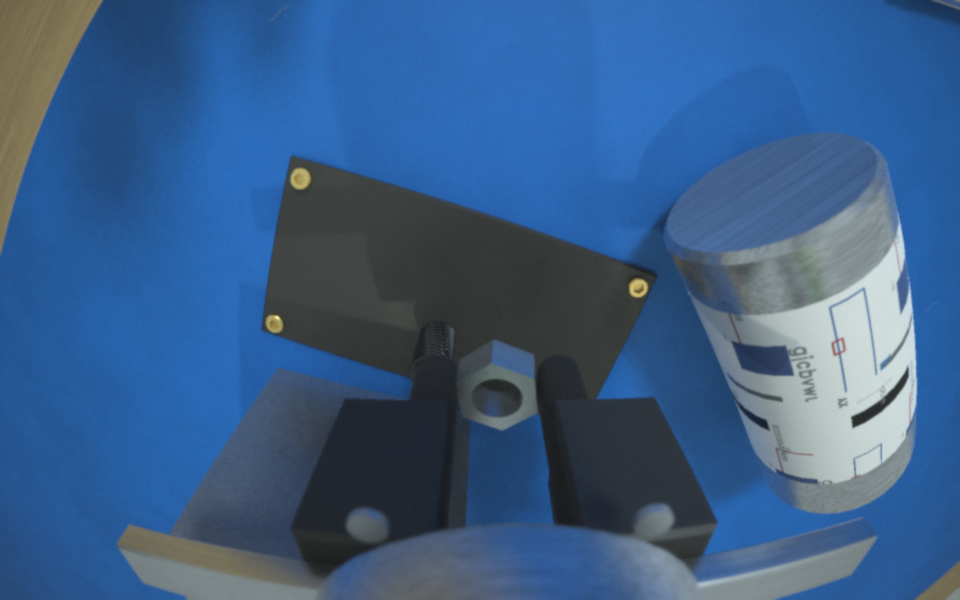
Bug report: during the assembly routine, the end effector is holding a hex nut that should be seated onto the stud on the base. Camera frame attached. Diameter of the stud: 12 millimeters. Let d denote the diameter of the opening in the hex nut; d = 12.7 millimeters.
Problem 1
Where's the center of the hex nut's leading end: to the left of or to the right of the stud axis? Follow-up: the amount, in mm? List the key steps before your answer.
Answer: Leading end at [499, 373], stud at [430, 375]
Gap along the axis ≈ 3.7 mm
Pushed straight on, it lands at [498, 366]
Its miss has a component of 67.8 px to the right
Scale that way ≈ 3.68 px/mm
Offset = 67.8 / 3.68 = 18.4 mm
=> right, 18.4 mm

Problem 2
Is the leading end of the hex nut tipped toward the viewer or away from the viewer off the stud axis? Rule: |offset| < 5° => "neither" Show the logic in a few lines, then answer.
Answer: Leading end at [499, 373]
10 mm back along its center line: [497, 398]
If it were straight, that would be at [500, 394]
The difference has a component of 4.2 px away from the viewer
At about 3.35 px/mm, that's 4.2 / 3.35 = 1.3 mm
Its rear end leans asin(1.3 / 10) = 7° that way, so its leading end points toward the viewer
=> toward

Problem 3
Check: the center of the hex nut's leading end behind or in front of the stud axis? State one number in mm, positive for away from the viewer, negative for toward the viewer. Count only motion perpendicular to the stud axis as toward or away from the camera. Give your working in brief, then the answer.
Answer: Leading end at [499, 373], stud at [430, 375]
Gap along the axis ≈ 3.7 mm
Pushed straight on, it lands at [498, 366]
Its miss has a component of 14.3 px toward the viewer
Scale that way ≈ 3.13 px/mm
Offset = 14.3 / 3.13 = 4.6 mm
=> -4.6

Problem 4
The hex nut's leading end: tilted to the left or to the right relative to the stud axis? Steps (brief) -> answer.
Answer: Leading end at [499, 373]
10 mm back along its center line: [497, 398]
If it were straight, that would be at [500, 394]
The difference has a component of 2.5 px to the left
At about 4.06 px/mm, that's 2.5 / 4.06 = 0.6 mm
Its rear end leans asin(0.6 / 10) = 3° that way, so its leading end points to the right
=> right

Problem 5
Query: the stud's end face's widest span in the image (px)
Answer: 42 px

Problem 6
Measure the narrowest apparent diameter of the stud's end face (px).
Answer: 35 px

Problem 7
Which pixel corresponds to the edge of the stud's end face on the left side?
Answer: [409, 373]

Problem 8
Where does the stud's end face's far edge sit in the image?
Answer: [429, 392]

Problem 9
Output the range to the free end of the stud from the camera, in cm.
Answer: 13.0 cm

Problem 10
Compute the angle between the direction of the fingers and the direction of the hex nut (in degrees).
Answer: 8°

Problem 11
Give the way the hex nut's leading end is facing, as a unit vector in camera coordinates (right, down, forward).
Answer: [0.07, -0.50, 0.86]

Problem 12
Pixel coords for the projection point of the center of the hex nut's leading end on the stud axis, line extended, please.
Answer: [428, 382]
